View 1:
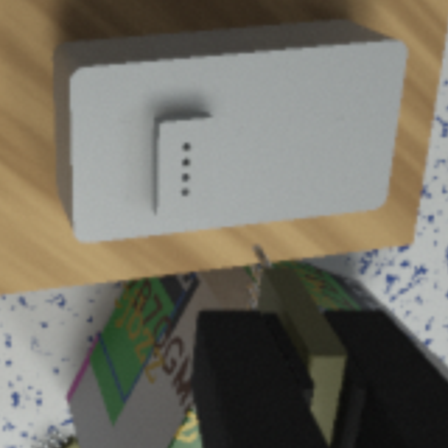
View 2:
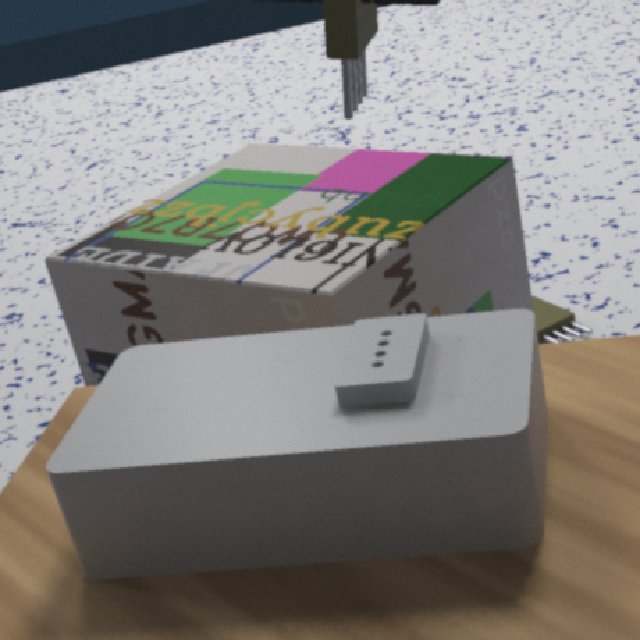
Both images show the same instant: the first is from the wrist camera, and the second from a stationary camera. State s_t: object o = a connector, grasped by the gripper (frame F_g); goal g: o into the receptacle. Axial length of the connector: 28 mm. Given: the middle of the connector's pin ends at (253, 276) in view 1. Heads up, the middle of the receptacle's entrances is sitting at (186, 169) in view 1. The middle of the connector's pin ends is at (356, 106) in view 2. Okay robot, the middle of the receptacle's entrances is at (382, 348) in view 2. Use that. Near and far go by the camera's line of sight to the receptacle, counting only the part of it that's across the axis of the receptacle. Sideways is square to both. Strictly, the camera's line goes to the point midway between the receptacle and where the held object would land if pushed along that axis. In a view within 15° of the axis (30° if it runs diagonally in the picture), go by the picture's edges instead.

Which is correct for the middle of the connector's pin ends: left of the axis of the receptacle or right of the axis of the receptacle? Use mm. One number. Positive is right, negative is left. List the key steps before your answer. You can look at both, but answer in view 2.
Leading end at (356, 106), receptacle at (382, 348)
Gap along the axis ≈ 39.6 mm
Pushed straight in, it lands at (401, 345)
Its miss has a component of 20.0 px right
Scale that way ≈ 6.26 px/mm
Offset = 20.0 / 6.26 = 3.2 mm
Answer: 3.2
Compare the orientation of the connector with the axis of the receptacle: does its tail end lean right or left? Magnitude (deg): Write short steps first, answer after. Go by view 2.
Leading end at (356, 106)
10 mm back along its center line: (352, 38)
If it were straight, that would be at (343, 38)
The difference has a component of 9.5 px right
At about 7.04 px/mm, that's 9.5 / 7.04 = 1.3 mm
Its tail end leans asin(1.3 / 10) = 7° that way, so its leading end points left
Answer: right, 7°
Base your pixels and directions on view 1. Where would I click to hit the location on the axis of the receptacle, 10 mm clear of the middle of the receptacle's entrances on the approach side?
(203, 190)
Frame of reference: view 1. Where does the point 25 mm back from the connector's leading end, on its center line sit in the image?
(310, 385)
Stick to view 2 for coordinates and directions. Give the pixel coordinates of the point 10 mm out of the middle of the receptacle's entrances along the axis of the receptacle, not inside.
(370, 292)
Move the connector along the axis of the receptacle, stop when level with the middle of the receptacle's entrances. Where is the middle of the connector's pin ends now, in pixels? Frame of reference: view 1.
(171, 173)
